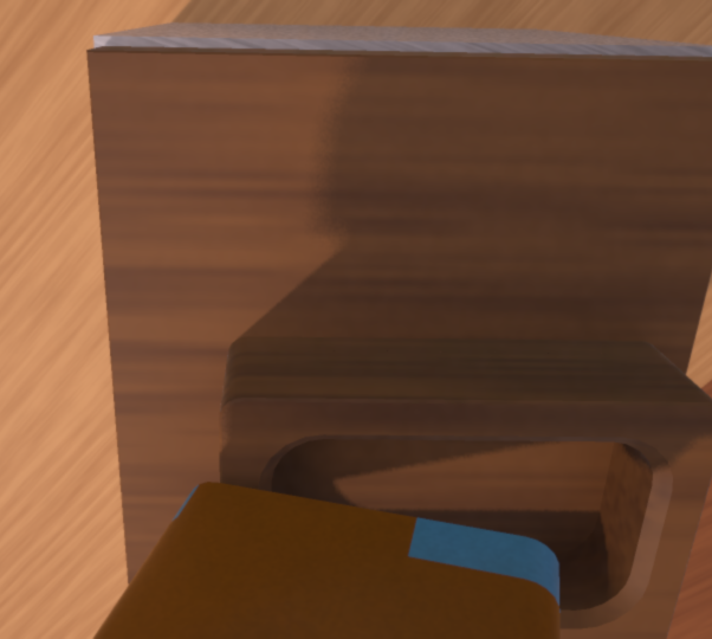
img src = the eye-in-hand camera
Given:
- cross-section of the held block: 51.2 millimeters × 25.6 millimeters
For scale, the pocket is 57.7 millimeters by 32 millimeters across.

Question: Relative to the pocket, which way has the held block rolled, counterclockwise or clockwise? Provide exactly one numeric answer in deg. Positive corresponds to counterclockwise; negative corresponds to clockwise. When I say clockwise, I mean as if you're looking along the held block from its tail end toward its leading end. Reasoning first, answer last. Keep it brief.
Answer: Across its leading end, its midline runs from [200, 544] to [545, 614]
Matched to the pocket, that would run from [200, 538] to [544, 619]
So it's rolled about 2° counterclockwise
=> 2

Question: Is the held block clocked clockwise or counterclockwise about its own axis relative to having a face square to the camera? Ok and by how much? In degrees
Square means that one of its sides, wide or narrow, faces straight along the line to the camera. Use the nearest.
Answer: 12° counterclockwise

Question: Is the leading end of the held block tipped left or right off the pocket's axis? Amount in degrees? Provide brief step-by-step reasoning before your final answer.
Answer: Leading end at [361, 576]
10 mm back along its center line: [345, 630]
If it were straight, that would be at [369, 630]
The difference has a component of 23.9 px left
At about 7.63 px/mm, that's 23.9 / 7.63 = 3.1 mm
Its tail end leans asin(3.1 / 10) = 18° that way, so its leading end points right
=> 18° right

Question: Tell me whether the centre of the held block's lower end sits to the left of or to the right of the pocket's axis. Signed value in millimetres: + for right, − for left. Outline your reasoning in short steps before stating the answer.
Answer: Leading end at [361, 576], pocket at [459, 537]
Gap along the axis ≈ 8.3 mm
Pushed straight in, it lands at [355, 538]
Its miss has a component of 101.1 px left
Scale that way ≈ 6.58 px/mm
Offset = 101.1 / 6.58 = 15.4 mm
=> -15.4

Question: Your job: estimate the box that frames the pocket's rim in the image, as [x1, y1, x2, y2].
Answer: [269, 446, 669, 619]

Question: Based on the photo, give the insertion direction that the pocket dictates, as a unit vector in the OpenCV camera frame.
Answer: [-0.01, -0.38, 0.92]

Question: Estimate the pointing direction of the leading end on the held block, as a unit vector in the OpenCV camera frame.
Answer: [0.30, -0.41, 0.86]
